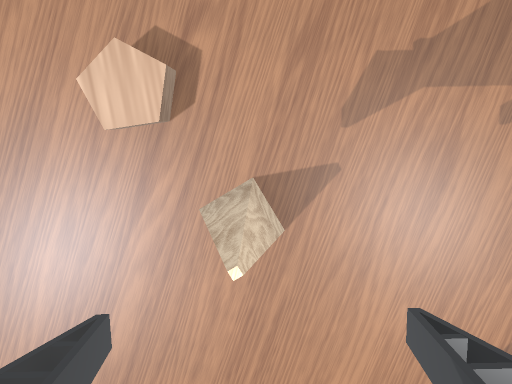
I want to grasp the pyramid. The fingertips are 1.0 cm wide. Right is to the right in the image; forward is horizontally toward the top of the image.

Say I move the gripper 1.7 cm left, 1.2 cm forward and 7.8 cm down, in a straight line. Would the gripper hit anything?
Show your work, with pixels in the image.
Path of the gripper's tip: (258, 328) to (219, 220)
Height above the table: 16.2 cm to 8.3 cm
Nothing is in the way.
Answer: No.

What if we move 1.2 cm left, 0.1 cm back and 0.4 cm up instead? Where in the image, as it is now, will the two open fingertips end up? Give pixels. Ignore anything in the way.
(61, 341) and (366, 335)
